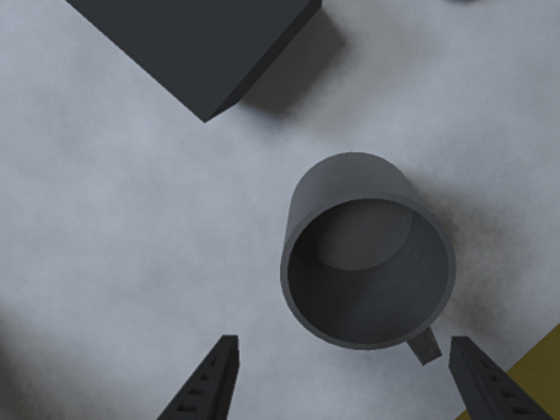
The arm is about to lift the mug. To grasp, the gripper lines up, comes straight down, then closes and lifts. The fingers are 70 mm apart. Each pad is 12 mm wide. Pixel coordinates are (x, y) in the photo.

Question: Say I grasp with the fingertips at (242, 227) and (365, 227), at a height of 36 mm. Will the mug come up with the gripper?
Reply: Yes
